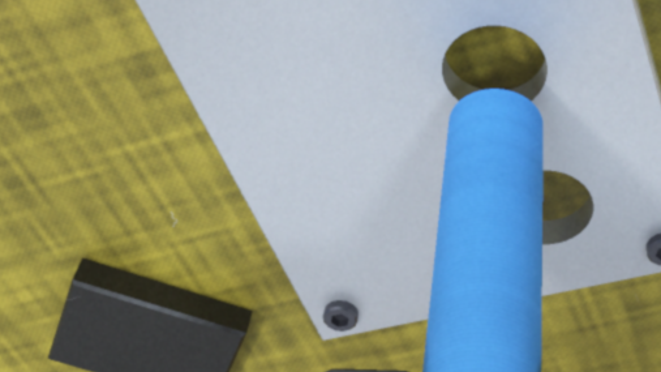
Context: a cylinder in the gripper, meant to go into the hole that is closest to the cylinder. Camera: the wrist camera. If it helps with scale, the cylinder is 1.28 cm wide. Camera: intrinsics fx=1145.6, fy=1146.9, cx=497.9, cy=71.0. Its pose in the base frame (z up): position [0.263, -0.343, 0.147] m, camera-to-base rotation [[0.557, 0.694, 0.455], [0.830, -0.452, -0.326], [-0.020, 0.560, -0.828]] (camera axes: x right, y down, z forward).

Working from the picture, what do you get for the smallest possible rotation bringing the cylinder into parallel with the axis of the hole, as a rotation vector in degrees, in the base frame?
[-3, -4, 0]
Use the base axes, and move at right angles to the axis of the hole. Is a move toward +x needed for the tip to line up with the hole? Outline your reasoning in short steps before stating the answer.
Move to the right ≈ -0.5 mm, along [0.58, 0.81, 0.00]
Move away from the viewer ≈ -4.8 mm, along [0.81, -0.58, 0.00]
x: -0.5 × 0.58 + -4.8 × 0.81 = -4.2 mm
Answer: no
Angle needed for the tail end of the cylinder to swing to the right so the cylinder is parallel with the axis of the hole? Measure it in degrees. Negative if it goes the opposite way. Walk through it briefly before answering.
Tip at (495, 125)
30 mm back along its center line: (486, 299)
If it were straight, that would be at (490, 284)
The difference has a component of 3.3 px to the left
At about 8.8 px/mm, that's 3.3 / 8.8 = 0.4 mm
Its tail end leans asin(0.4 / 30) = 1° that way, so its tip points to the right
Answer: 1
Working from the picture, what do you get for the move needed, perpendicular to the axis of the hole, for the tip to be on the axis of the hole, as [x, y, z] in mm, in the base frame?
[-4.2, 2.4, 0.0]
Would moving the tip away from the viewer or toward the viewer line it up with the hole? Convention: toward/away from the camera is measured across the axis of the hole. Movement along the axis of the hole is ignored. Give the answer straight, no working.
toward
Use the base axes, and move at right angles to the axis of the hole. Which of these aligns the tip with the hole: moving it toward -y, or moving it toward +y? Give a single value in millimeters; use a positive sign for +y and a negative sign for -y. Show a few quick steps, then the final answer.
Move to the right ≈ -0.5 mm, along [0.58, 0.81, 0.00]
Move away from the viewer ≈ -4.8 mm, along [0.81, -0.58, 0.00]
y: -0.5 × 0.81 + -4.8 × -0.58 = 2.4 mm
Answer: 2.4
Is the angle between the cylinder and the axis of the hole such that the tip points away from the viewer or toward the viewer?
toward
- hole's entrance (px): (494, 70)
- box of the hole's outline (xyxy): [441, 25, 547, 112]
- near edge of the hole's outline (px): (496, 25)
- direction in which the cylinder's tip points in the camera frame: [0.04, -0.63, 0.78]
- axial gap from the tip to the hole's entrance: 6.1 mm
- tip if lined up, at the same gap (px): (493, 96)
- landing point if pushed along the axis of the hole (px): (496, 99)
